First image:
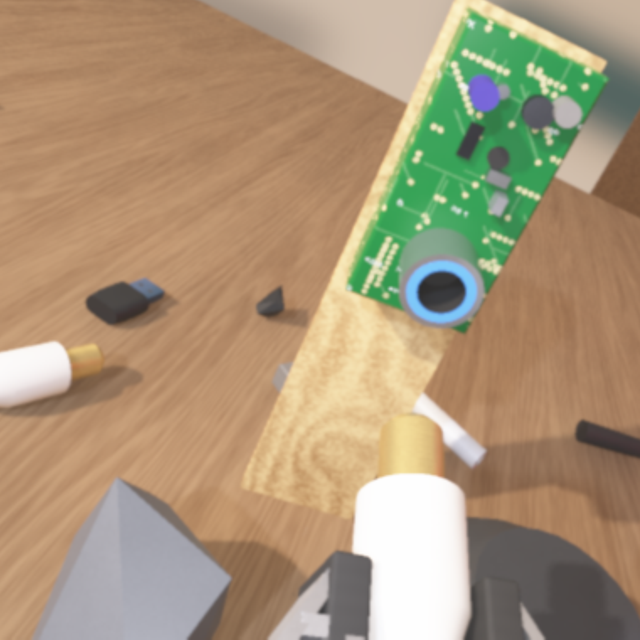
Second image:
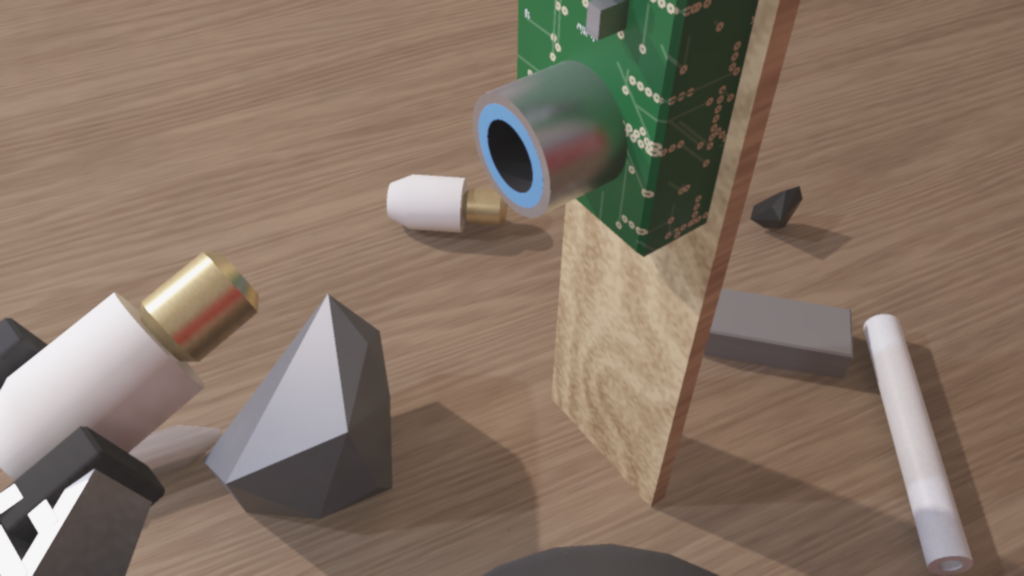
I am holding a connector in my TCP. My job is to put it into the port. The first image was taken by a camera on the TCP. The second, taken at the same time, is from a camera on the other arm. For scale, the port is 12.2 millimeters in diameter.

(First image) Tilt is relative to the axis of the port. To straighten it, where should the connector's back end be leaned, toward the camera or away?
It should be leaned toward the camera.

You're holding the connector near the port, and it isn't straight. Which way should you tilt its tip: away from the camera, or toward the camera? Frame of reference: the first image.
away

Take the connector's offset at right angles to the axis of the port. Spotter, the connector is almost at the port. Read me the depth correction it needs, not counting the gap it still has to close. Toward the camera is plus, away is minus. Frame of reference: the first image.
+2.0 mm

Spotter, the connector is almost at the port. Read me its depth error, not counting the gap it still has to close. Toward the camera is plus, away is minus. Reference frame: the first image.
-2.0 mm

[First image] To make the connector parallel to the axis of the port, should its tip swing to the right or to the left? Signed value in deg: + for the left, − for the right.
1
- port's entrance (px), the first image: x=441, y=292
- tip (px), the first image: x=411, y=424
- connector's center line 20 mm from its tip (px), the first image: x=410, y=538
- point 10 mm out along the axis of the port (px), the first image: x=443, y=314
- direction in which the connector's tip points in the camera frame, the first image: [-0.02, -0.67, 0.74]
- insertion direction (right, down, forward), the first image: [-0.04, -0.42, 0.90]
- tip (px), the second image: x=240, y=274
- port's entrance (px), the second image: x=509, y=156
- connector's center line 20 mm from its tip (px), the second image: x=125, y=369
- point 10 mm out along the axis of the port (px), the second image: x=455, y=180
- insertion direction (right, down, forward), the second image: [0.81, -0.42, 0.40]
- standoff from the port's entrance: 43.4 mm
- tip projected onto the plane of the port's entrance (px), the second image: x=489, y=163
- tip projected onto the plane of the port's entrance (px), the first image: x=412, y=300
